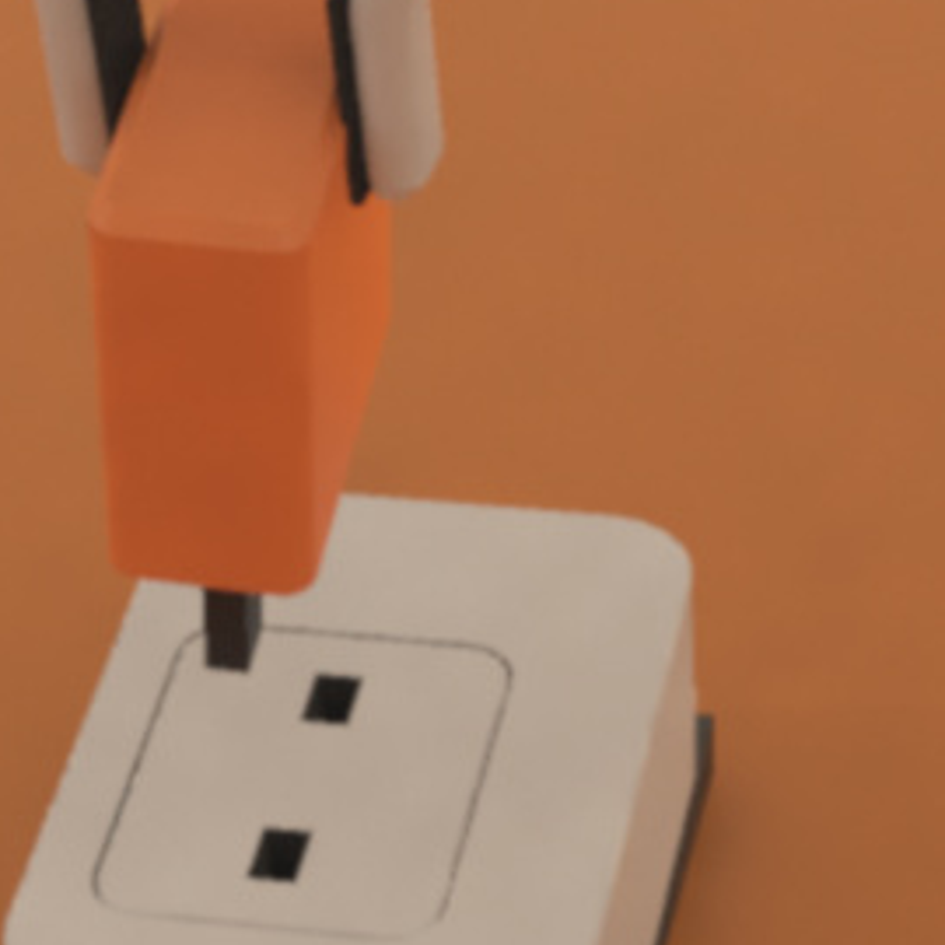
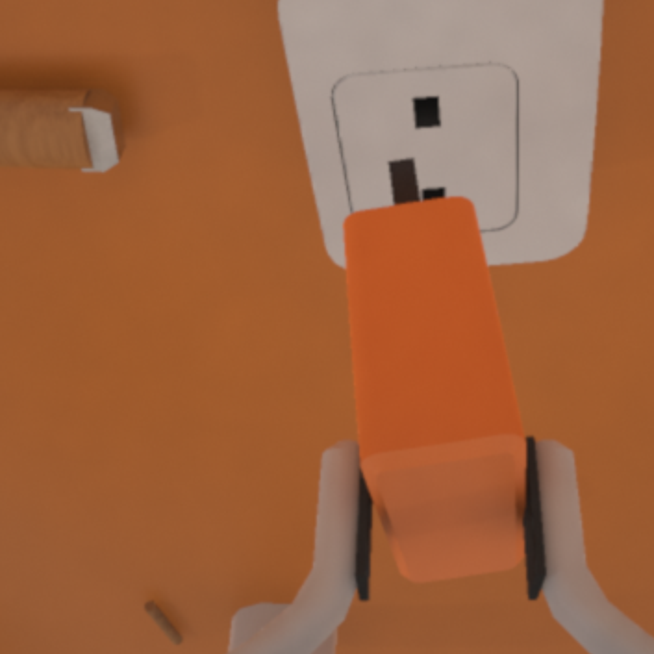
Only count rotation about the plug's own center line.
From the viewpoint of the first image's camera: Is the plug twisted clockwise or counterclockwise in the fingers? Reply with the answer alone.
counterclockwise

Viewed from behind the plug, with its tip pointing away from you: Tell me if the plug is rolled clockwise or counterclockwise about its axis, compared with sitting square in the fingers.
counterclockwise
